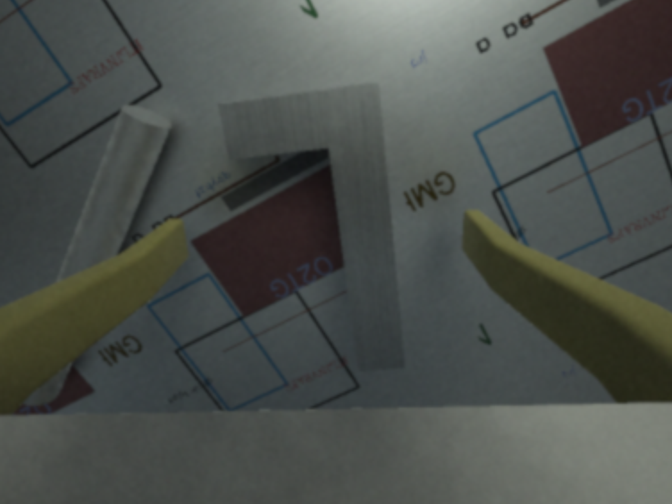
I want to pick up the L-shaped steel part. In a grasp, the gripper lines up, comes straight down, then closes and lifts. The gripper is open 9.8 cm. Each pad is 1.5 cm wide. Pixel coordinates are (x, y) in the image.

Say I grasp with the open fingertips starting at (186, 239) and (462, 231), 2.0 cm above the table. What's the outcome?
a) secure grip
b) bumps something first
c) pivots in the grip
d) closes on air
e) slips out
a
